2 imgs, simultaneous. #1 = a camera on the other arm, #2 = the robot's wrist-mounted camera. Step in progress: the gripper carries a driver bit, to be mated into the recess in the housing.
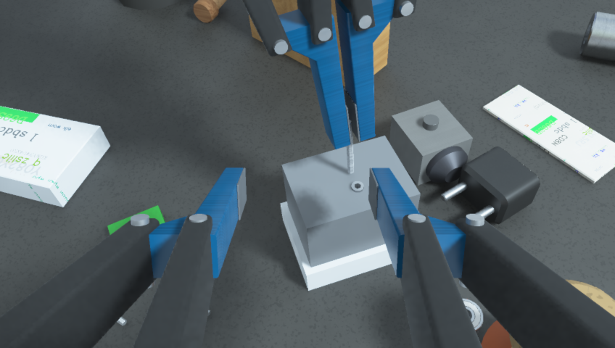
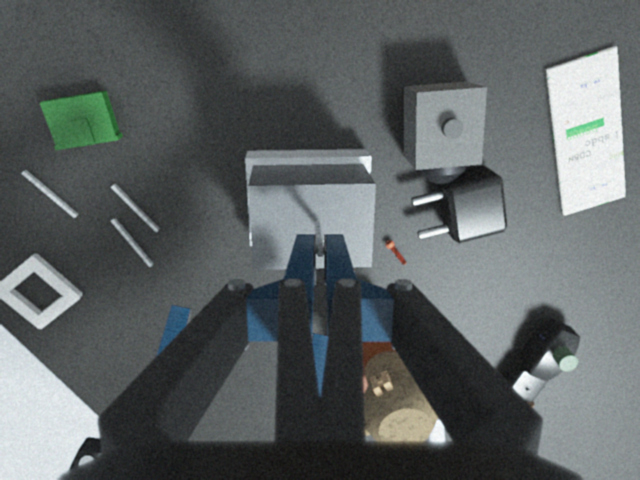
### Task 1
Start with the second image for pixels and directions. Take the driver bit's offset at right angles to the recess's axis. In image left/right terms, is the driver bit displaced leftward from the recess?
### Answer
No
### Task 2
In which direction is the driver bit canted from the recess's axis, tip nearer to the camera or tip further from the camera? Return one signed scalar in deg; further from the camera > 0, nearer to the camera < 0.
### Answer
+2
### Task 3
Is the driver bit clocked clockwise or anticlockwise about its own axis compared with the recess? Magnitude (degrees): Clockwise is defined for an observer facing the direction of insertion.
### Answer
Unclear from this view: probably between 21 degrees clockwise and 15 degrees anticlockwise. I'd look again from closer, or from another side.
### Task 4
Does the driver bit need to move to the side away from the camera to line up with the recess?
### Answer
Yes
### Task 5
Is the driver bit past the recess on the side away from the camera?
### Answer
No
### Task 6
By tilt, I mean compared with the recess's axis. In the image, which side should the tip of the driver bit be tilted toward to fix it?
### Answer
Left
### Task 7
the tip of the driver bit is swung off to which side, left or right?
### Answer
right
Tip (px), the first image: [350, 171]
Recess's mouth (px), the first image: [357, 185]
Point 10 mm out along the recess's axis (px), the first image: [358, 171]
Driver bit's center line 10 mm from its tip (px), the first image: [350, 156]
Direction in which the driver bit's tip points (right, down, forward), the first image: [0.10, 0.65, 0.75]
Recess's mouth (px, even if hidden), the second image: [317, 242]
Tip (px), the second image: [317, 223]
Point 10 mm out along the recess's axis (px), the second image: [318, 252]
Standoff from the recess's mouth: 0.2 mm
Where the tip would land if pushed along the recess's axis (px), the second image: [317, 223]
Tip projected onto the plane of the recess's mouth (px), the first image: [350, 171]
